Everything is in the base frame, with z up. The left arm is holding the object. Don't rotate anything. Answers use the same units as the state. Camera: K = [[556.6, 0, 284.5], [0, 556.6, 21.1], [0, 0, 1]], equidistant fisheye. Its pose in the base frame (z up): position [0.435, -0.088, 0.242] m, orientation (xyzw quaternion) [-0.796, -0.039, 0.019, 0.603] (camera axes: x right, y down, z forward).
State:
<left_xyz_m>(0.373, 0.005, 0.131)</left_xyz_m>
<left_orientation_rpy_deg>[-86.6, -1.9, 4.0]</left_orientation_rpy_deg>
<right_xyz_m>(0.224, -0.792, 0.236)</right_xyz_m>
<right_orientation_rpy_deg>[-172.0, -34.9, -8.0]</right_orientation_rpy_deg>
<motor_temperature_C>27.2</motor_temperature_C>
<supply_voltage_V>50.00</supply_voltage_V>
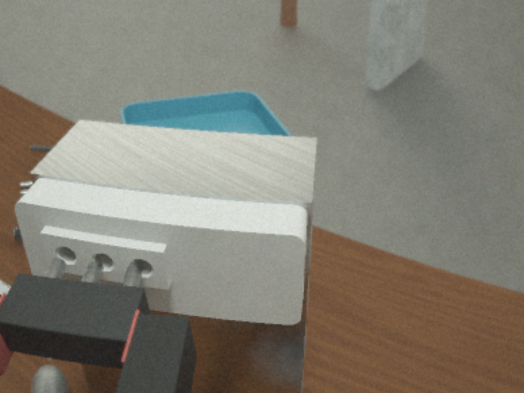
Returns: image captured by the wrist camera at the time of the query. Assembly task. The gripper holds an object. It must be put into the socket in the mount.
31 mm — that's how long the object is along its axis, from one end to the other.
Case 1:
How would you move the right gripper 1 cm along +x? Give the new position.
(0.234, -0.792, 0.236)
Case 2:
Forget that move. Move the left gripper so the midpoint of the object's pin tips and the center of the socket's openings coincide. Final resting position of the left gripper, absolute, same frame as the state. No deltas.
(0.375, 0.006, 0.132)
